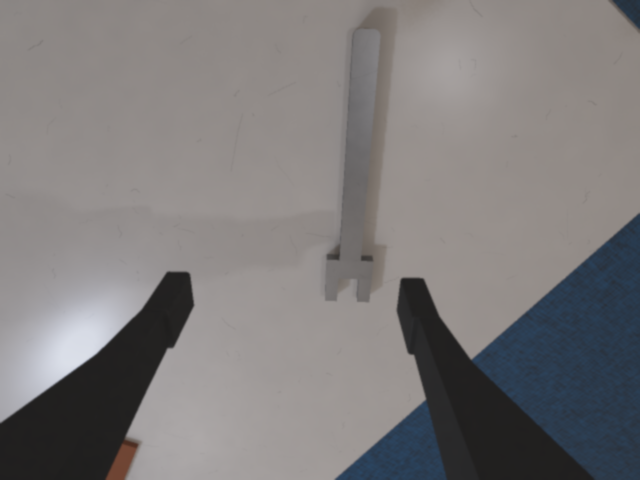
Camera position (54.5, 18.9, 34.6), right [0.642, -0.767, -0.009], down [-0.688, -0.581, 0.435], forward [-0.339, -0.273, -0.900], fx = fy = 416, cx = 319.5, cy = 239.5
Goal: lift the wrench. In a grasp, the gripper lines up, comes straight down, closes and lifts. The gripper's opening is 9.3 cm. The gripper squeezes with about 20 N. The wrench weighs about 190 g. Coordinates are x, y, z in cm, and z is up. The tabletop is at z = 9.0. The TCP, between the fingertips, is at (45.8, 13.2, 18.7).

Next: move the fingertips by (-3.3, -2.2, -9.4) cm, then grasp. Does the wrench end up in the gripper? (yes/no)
no

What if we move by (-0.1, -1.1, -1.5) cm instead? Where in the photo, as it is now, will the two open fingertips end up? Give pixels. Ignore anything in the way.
(218, 286) and (407, 291)

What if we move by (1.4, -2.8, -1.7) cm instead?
(266, 283) and (452, 288)

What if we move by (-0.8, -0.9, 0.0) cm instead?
(200, 311) and (400, 317)

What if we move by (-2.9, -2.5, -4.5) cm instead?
(223, 302) and (380, 306)
